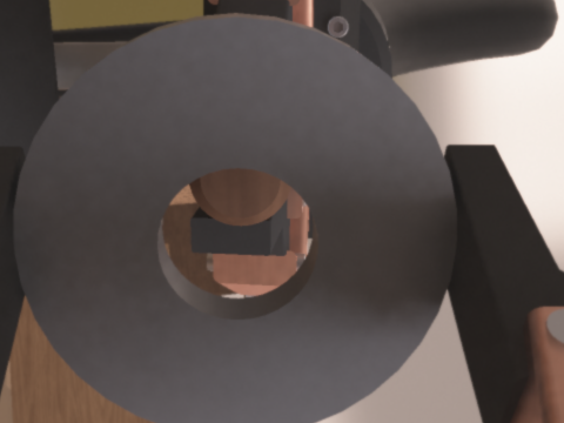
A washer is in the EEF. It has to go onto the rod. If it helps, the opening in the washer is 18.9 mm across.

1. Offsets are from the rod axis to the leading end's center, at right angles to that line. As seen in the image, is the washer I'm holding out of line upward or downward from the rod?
upward

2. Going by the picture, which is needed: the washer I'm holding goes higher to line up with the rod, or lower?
lower
